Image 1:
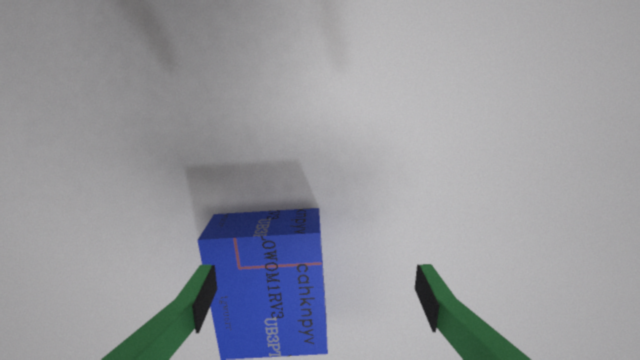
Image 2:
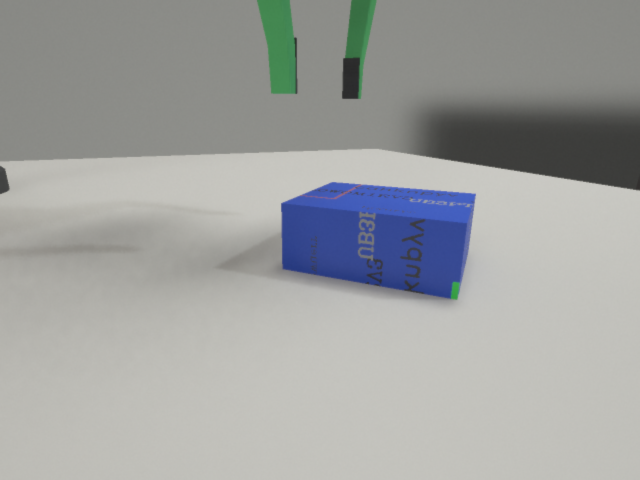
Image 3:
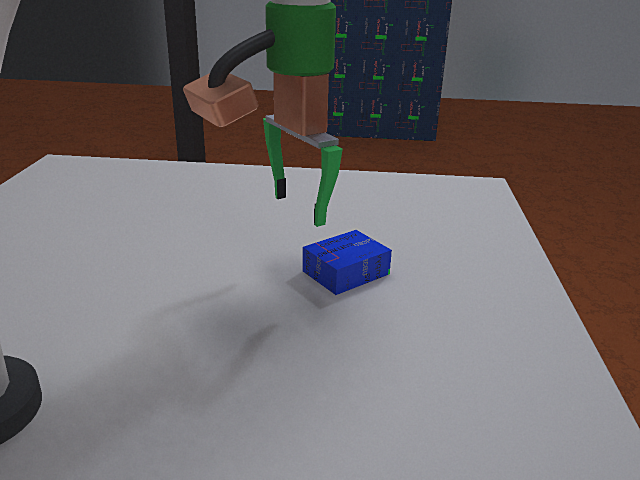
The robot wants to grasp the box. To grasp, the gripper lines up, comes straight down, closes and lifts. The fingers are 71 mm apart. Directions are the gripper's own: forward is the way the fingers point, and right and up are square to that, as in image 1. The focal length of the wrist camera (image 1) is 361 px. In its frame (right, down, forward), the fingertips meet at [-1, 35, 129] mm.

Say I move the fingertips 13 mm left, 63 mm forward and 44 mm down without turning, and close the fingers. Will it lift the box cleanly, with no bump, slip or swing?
No

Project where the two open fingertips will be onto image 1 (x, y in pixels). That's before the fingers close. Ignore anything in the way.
[229, 277] and [356, 277]

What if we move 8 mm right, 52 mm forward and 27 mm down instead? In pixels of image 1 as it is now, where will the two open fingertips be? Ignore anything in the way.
[262, 263] and [400, 263]
